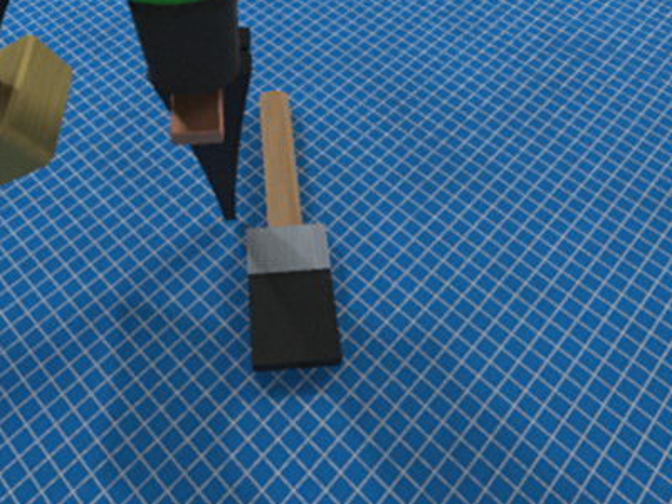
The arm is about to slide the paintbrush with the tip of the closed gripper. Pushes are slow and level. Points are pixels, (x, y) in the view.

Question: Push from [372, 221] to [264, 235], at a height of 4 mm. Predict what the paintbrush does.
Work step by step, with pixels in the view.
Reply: In the view, it goes mostly left.
The center of mass is at [285, 233].
The push's line passes through the center of mass.
Pushing left, through the center of mass, slides it with almost no turn.
Answer: It slides along with almost no turn.
